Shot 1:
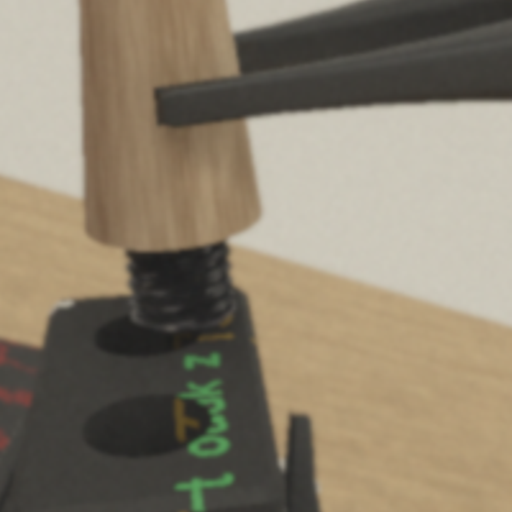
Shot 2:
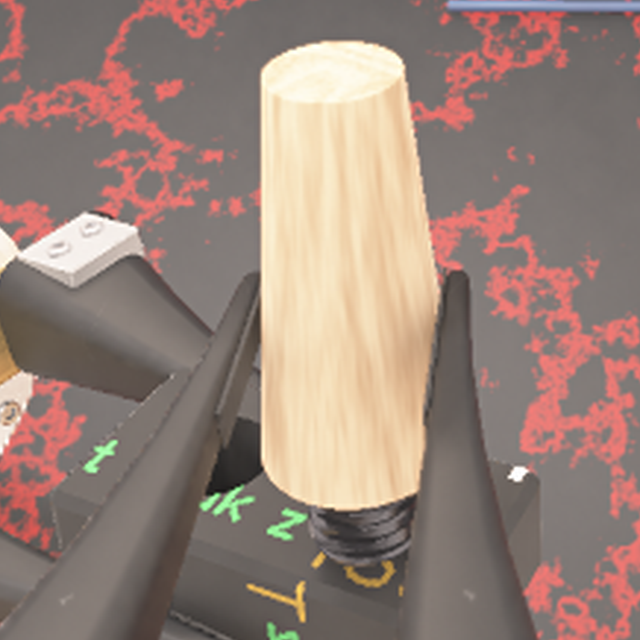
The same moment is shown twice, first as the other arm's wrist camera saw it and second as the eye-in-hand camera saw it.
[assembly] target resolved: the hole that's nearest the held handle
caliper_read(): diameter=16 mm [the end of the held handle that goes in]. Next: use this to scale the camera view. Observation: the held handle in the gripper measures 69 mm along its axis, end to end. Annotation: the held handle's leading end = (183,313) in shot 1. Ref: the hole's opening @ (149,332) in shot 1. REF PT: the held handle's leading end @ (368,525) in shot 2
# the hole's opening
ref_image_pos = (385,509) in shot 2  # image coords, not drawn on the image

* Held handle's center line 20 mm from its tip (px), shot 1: (171,187)
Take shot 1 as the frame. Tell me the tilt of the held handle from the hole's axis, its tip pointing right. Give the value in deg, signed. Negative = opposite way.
1.5
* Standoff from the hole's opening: 2 mm
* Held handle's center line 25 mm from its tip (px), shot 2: (357,377)
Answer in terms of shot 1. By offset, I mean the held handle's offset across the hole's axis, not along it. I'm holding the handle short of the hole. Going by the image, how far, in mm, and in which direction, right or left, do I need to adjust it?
5 mm, left
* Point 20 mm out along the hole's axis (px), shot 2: (375,398)
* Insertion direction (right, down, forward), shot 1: [0.02, 0.96, 0.29]
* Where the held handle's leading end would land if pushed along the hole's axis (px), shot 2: (370,538)
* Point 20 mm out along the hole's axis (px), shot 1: (138,207)
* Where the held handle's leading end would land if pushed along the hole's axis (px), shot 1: (184,327)
